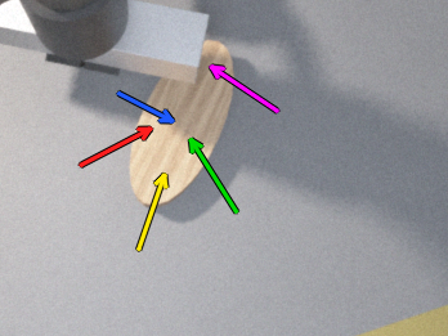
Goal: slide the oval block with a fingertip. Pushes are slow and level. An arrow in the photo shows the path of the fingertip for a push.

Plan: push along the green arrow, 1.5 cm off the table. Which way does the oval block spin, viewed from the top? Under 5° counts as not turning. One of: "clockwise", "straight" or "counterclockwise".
straight
